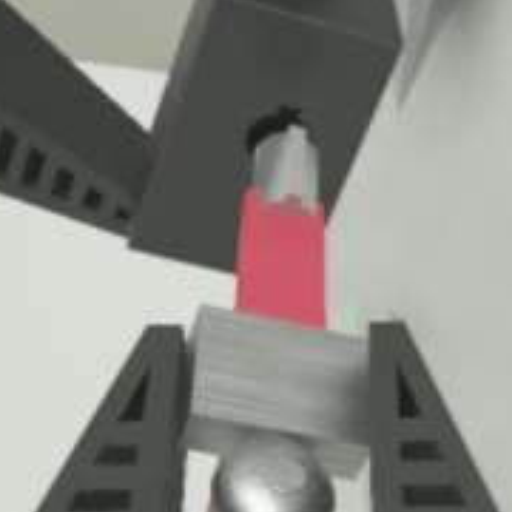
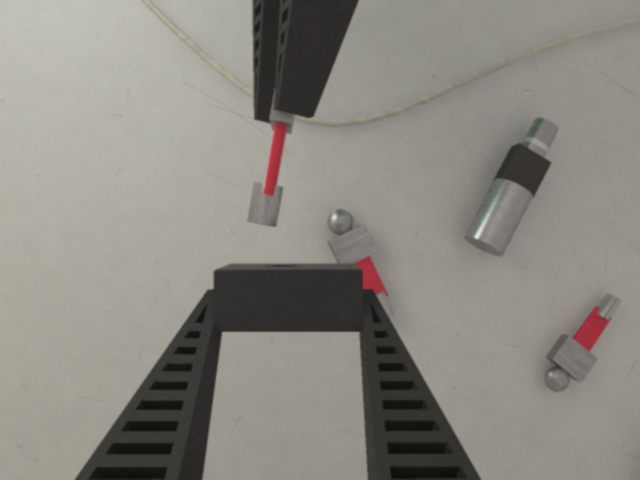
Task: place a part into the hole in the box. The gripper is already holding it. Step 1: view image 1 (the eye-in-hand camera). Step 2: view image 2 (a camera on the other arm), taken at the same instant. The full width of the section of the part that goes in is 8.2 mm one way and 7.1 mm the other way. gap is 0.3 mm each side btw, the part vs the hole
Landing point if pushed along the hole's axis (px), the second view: [264, 266]
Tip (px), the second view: [263, 224]
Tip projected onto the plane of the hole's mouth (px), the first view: [282, 103]

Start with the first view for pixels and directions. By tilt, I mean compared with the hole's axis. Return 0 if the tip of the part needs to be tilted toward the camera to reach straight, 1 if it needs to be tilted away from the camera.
1

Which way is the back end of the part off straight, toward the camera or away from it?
Away from the camera, by 9°.
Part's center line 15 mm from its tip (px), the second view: [273, 171]
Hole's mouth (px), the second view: [284, 265]

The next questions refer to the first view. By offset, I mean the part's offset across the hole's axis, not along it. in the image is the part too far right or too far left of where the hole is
too far right

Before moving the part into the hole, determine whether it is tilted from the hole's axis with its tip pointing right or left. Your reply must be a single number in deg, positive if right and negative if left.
+4

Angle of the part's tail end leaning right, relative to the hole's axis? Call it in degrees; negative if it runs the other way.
-4
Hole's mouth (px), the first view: [278, 143]

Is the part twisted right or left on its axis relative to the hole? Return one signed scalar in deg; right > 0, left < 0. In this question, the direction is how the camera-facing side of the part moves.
-2

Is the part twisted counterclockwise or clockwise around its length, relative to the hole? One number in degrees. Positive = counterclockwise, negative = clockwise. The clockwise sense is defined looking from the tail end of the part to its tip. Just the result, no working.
+2
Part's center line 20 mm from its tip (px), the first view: [281, 285]
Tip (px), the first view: [286, 155]

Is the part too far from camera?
No

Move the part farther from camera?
Yes
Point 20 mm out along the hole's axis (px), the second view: [284, 194]

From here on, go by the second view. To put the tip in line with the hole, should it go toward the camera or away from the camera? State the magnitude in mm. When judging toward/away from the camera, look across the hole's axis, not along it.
0.9 mm away
